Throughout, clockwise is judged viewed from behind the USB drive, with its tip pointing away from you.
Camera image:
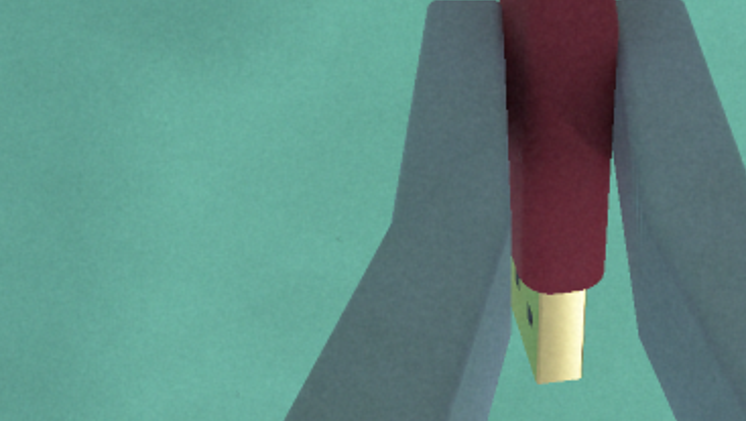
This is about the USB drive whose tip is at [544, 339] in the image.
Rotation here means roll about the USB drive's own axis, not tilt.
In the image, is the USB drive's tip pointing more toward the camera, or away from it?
Away
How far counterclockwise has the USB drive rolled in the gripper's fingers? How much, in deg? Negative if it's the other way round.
11
